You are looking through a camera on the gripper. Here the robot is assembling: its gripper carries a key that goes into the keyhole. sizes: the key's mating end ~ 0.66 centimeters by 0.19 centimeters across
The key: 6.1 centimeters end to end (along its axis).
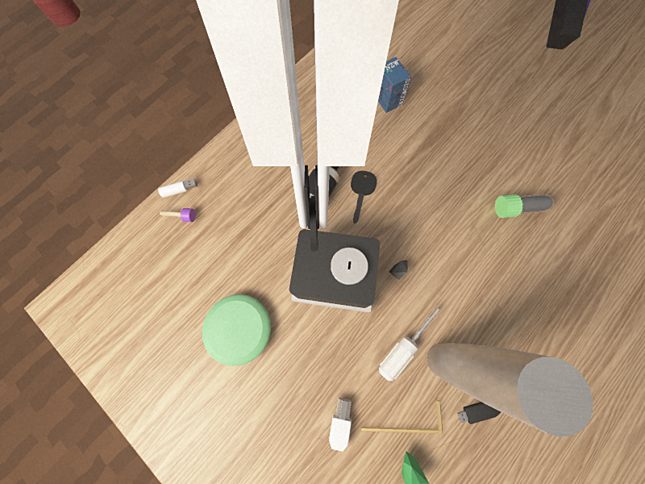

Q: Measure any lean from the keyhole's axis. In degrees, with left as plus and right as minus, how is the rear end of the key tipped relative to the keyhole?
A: -2°
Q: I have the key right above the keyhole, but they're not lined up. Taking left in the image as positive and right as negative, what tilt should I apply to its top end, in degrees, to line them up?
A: 2°
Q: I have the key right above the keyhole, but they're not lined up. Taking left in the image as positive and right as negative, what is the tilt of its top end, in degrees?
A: -2°
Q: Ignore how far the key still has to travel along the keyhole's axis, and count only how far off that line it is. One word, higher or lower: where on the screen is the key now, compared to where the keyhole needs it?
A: higher
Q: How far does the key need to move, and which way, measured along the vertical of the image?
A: 4.8 mm toward the bottom
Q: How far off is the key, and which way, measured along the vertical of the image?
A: 4.8 mm toward the top
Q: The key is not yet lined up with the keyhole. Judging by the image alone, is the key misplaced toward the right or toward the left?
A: Toward the left
